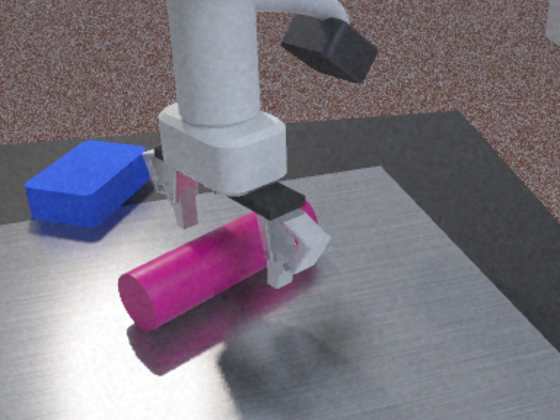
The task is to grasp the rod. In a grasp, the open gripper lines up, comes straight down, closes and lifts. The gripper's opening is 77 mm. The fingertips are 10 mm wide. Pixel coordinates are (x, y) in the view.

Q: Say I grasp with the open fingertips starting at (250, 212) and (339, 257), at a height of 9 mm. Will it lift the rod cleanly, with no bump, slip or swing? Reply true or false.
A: true
